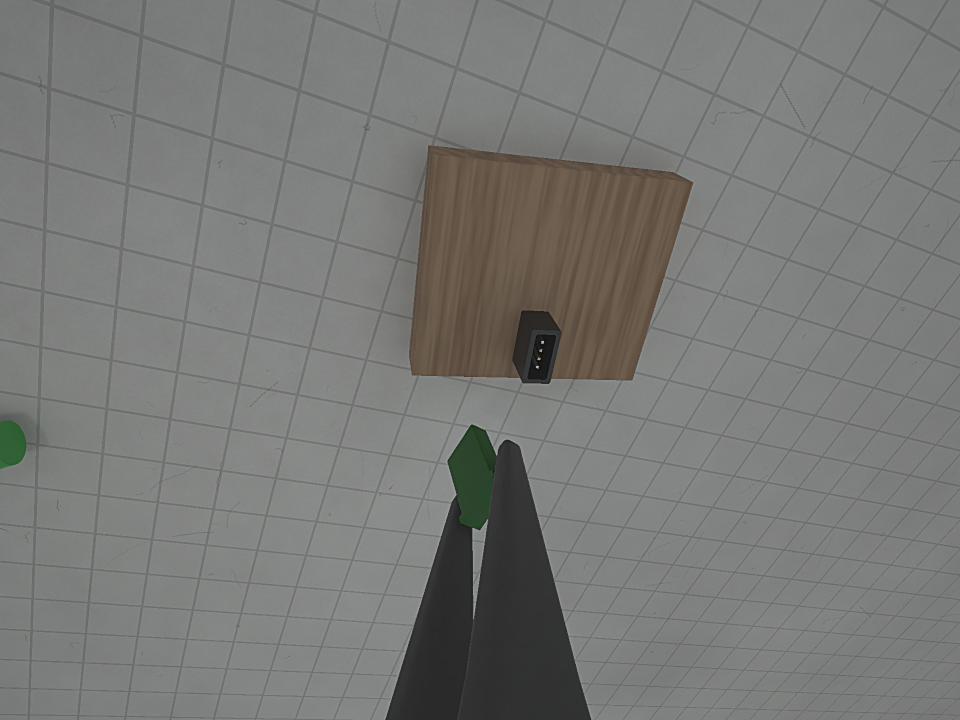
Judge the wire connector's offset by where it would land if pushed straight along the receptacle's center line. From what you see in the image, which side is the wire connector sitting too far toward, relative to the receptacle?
The left

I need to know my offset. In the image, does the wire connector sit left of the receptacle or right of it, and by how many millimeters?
Left of it, 26.8 mm

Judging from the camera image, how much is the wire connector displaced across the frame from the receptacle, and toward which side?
26.8 mm toward the left

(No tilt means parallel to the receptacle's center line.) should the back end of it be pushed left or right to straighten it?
left

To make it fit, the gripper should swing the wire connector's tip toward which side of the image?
Right

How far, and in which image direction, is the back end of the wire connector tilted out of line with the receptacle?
3.8° to the right

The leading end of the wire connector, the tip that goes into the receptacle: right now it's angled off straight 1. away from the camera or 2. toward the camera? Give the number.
1

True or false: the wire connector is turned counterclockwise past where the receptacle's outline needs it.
False

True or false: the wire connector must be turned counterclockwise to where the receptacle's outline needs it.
True

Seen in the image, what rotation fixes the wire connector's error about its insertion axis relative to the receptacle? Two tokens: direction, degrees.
anticlockwise 26.0

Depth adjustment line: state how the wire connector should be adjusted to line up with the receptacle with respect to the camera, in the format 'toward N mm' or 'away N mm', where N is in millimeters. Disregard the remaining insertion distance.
toward 17.3 mm
